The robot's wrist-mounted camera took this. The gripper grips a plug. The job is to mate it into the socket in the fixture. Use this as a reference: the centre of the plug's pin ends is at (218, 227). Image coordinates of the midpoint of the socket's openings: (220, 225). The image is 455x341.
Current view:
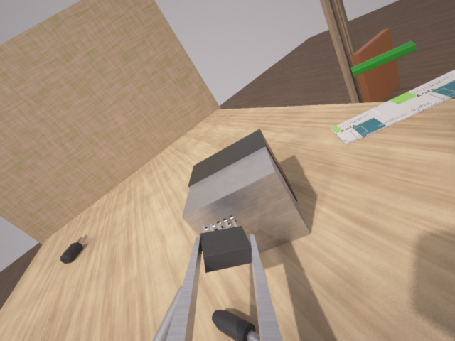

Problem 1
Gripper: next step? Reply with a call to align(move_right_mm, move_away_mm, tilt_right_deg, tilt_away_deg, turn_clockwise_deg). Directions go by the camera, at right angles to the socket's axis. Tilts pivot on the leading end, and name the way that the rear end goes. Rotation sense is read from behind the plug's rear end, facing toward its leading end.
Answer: align(0.9, 1.7, -11, 11, -28)

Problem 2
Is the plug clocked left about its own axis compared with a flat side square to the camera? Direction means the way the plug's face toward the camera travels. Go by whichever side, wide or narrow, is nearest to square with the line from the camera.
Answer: no
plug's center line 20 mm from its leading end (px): (224, 246)
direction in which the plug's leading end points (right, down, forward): [-0.20, -0.32, 0.92]
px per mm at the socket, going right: 1.4
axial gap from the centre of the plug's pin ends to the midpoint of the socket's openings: 3.9 mm
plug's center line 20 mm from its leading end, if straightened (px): (217, 251)
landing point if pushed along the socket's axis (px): (219, 223)
